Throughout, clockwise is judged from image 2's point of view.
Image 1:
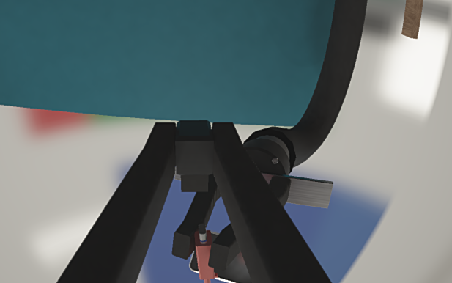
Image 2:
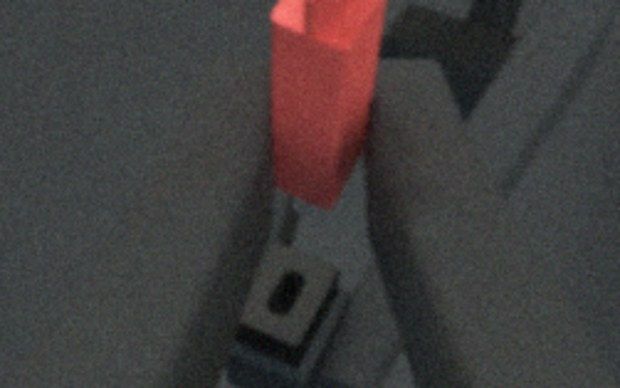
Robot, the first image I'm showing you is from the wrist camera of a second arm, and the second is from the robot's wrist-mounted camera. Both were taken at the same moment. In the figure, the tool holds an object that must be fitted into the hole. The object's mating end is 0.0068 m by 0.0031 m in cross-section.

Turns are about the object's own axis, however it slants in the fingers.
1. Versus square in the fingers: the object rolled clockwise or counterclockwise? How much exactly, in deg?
26° clockwise
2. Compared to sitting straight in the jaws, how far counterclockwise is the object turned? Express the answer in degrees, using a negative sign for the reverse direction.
-26
